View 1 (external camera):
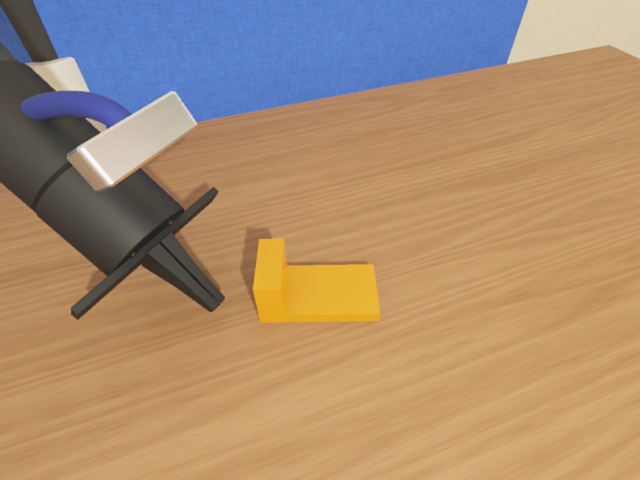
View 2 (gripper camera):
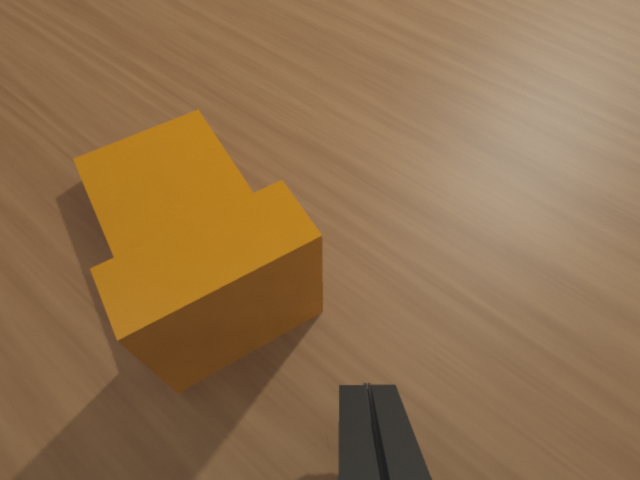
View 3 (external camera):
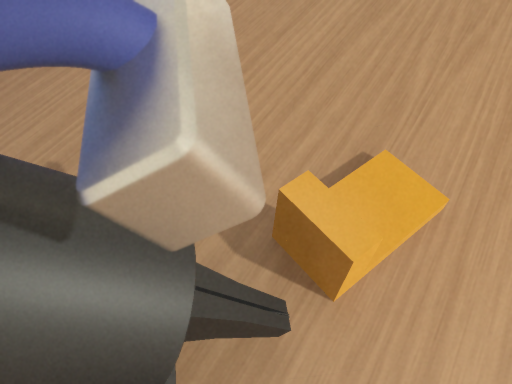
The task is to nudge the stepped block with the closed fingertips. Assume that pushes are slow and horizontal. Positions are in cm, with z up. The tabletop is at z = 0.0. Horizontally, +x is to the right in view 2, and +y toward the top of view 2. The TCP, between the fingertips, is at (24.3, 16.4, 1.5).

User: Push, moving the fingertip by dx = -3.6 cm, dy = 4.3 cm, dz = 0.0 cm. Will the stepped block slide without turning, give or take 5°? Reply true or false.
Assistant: false
